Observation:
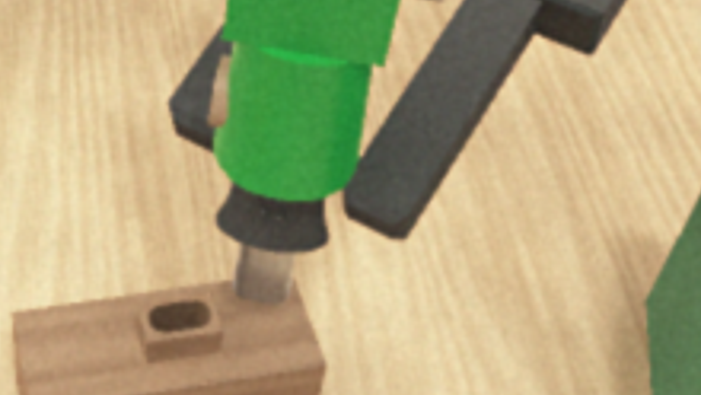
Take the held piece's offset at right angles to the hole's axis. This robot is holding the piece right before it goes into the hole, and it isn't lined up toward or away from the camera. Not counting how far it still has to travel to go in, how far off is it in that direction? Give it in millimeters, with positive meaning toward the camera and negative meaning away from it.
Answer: -9 mm
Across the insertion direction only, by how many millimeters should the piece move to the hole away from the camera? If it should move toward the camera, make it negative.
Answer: -9 mm
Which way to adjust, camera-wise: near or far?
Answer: Near.
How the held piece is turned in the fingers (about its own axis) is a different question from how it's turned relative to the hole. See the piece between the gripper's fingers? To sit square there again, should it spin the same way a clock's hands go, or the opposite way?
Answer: It should spin the same way as a clock's hands, by 22°.
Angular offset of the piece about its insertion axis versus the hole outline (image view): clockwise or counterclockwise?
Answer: clockwise
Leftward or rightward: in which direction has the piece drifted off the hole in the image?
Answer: Rightward
